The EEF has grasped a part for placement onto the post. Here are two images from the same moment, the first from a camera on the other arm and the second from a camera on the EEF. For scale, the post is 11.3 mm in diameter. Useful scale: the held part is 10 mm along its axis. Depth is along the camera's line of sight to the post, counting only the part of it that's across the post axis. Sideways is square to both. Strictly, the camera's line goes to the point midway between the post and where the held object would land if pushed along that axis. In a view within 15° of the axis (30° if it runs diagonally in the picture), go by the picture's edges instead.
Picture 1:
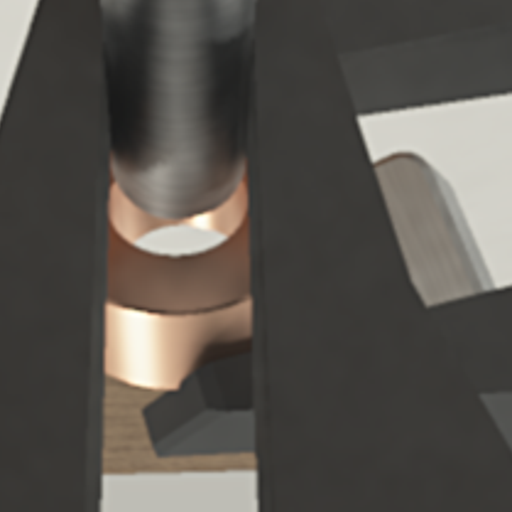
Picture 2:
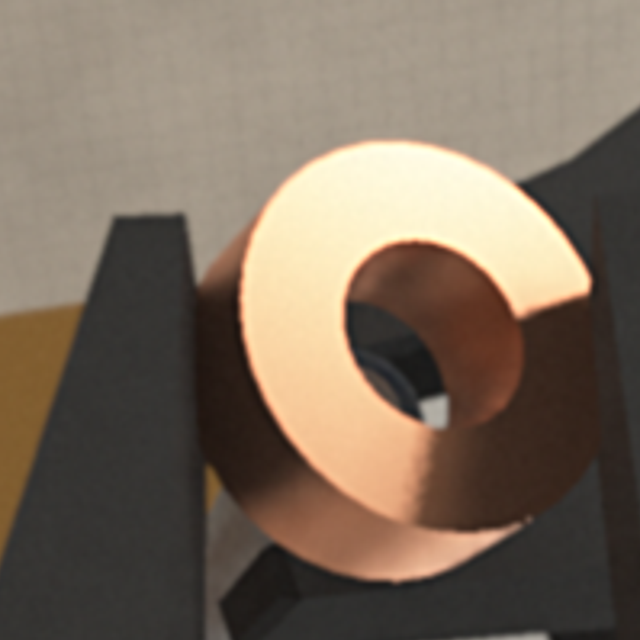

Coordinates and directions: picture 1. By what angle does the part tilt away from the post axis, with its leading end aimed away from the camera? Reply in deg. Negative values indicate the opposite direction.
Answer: 15
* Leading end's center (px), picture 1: (177, 200)
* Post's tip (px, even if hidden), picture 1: (178, 171)
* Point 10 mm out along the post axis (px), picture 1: (178, 225)
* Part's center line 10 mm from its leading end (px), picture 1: (182, 275)
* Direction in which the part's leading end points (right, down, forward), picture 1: [-0.05, -0.76, -0.64]
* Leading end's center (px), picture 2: (362, 389)
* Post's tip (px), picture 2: (347, 416)
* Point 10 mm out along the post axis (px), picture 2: (376, 366)
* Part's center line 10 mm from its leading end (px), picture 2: (433, 332)
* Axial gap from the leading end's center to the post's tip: 0.0054 m
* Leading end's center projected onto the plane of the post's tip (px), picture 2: (346, 415)
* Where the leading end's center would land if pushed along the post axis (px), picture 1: (177, 170)

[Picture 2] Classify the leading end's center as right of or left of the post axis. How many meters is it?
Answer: Left, 0.0001 m

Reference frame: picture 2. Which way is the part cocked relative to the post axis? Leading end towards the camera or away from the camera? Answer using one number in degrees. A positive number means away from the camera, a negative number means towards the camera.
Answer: -10
